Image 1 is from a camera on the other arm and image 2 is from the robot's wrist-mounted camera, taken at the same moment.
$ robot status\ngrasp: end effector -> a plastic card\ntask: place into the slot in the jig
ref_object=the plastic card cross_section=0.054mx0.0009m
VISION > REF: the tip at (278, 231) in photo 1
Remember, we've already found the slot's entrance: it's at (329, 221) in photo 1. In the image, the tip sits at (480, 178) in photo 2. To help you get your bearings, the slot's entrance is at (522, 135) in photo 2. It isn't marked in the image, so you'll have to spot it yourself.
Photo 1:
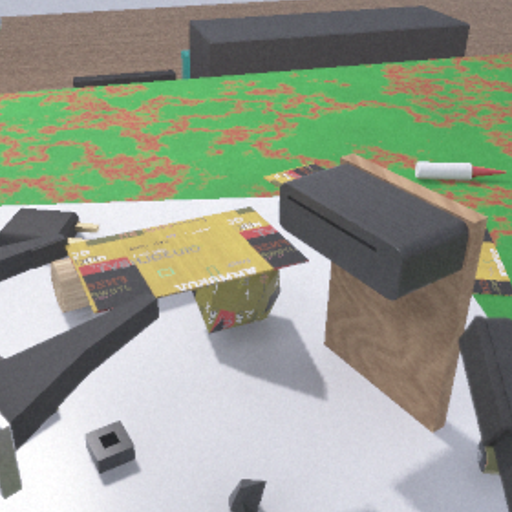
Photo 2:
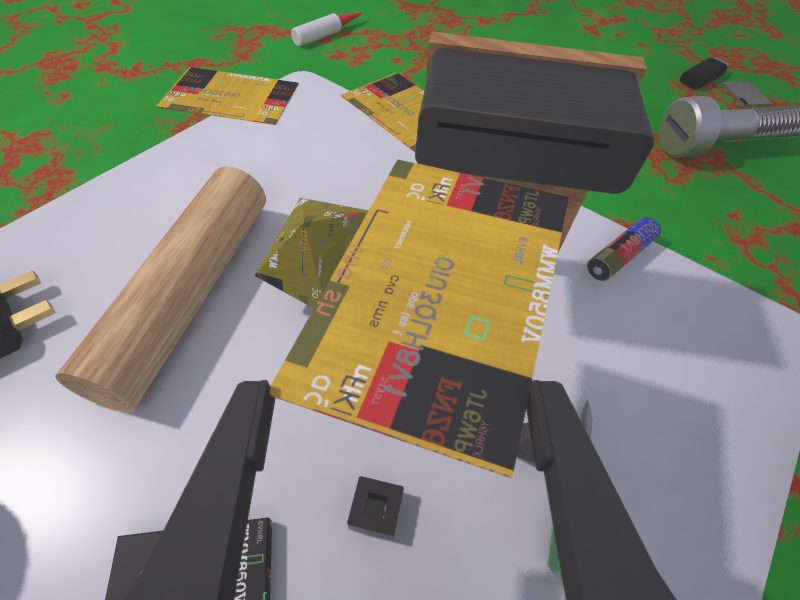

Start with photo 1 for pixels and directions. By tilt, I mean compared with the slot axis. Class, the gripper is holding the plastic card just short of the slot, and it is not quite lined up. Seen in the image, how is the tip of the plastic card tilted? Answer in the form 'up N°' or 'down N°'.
down 6°
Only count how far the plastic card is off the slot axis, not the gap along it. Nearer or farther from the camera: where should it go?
nearer
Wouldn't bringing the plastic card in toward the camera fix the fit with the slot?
Yes
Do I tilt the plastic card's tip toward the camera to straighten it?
No.
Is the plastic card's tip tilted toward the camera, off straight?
Yes.
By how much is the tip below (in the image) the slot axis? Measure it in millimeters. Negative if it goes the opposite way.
-3.1
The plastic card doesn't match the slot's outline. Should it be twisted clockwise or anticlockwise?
clockwise
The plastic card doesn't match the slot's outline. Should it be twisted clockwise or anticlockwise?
clockwise
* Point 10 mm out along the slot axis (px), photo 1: (310, 228)
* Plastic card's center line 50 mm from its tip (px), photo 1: (166, 256)
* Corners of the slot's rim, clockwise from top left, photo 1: (288, 195), (375, 247), (375, 251), (288, 199)
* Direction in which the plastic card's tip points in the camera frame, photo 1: [0.93, -0.19, 0.31]
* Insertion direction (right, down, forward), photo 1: [0.85, -0.25, 0.47]
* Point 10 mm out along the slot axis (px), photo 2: (522, 154)
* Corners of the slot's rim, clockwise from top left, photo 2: (439, 121), (608, 144), (606, 149), (439, 126)
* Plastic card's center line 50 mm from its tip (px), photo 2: (433, 301)
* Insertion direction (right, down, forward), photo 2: [0.15, -0.80, 0.59]
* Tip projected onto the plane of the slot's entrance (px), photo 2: (482, 144)
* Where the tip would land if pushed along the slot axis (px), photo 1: (309, 220)
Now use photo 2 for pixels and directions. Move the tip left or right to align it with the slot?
Right
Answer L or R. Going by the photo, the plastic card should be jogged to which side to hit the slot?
R
